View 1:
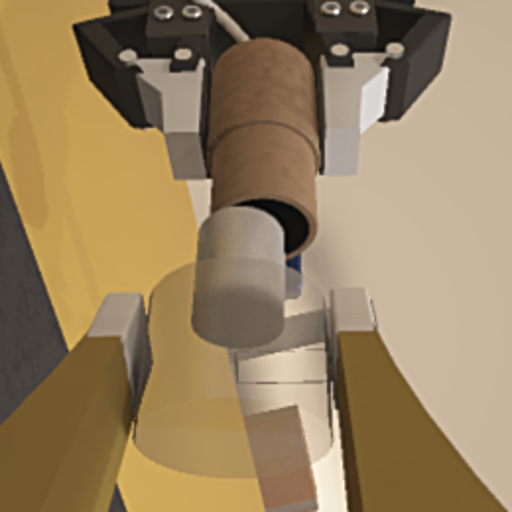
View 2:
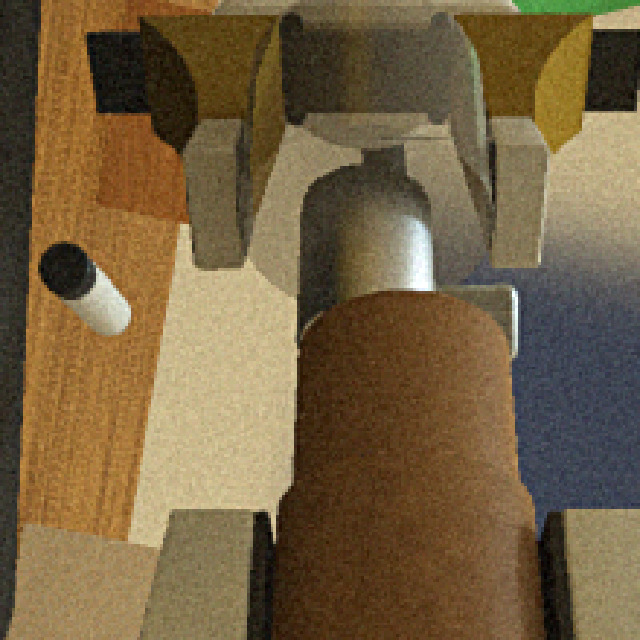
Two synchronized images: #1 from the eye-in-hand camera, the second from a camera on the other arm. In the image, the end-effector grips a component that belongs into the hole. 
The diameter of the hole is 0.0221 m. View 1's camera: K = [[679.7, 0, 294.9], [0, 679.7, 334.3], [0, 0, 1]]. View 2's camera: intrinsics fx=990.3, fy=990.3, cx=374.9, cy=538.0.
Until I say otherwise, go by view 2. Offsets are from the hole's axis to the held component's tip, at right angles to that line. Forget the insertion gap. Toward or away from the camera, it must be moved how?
Toward the camera

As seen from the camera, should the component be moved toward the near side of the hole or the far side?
near

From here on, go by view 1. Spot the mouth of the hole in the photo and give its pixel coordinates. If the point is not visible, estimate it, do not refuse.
(263, 230)

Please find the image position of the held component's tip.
(241, 234)

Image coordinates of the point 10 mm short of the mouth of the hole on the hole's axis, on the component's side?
(263, 263)

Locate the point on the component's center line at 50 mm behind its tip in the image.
(234, 438)

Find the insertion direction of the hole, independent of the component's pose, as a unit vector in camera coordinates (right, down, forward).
[-0.02, -0.85, 0.53]

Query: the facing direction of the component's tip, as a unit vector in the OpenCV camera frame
[-0.02, -0.84, 0.54]

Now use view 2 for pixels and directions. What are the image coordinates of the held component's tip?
(366, 347)

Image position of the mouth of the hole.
(402, 358)

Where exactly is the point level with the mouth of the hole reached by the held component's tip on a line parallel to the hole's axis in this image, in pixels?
(366, 395)

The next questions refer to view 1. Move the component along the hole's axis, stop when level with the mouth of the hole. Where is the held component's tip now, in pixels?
(241, 208)
